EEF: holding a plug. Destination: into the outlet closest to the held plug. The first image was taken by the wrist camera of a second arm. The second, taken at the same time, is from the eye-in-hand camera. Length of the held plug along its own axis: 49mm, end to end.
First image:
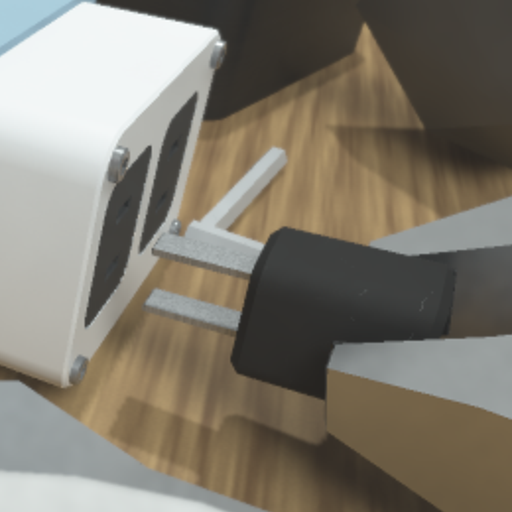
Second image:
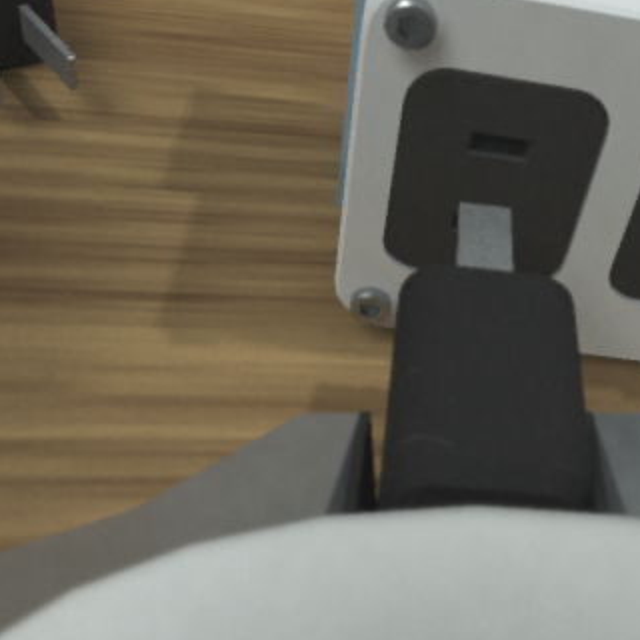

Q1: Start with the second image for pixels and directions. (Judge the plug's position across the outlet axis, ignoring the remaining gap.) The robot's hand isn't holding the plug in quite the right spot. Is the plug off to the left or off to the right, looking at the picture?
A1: It's off to the left.

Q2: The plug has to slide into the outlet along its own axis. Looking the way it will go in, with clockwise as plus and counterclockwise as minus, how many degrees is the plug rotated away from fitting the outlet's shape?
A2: -3°

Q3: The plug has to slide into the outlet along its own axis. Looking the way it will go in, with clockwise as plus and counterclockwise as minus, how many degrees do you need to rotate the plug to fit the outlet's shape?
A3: +3°

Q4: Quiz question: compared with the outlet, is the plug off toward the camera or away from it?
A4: Away from it

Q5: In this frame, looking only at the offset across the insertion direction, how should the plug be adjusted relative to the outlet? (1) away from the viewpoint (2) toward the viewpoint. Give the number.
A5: 2

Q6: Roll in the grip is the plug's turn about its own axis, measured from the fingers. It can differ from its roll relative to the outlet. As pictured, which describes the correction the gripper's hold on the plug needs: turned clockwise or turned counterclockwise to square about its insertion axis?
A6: It needs to be turned counterclockwise.

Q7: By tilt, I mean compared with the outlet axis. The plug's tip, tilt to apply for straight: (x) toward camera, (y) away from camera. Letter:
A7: x

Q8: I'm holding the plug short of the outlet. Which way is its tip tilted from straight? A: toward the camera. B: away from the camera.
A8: B
